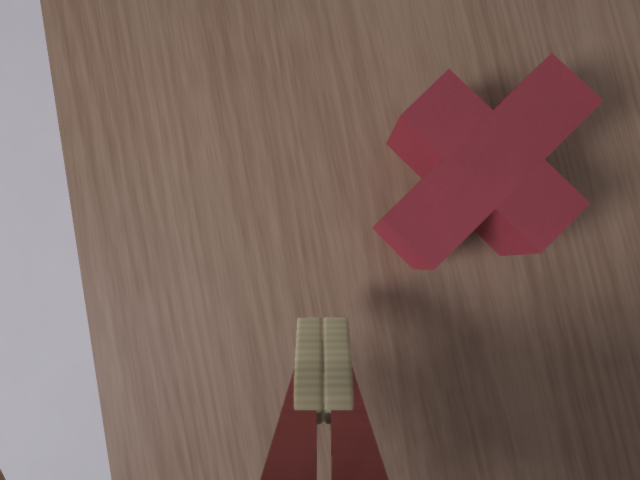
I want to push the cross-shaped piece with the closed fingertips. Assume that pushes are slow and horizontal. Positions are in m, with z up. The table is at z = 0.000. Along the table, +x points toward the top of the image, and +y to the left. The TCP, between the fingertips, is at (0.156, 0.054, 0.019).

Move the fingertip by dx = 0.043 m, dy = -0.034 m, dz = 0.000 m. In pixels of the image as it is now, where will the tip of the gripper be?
(433, 181)

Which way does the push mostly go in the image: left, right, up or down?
up

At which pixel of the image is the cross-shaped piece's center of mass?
(476, 170)

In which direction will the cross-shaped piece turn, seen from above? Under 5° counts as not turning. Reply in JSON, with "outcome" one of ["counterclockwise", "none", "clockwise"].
{"outcome": "clockwise"}
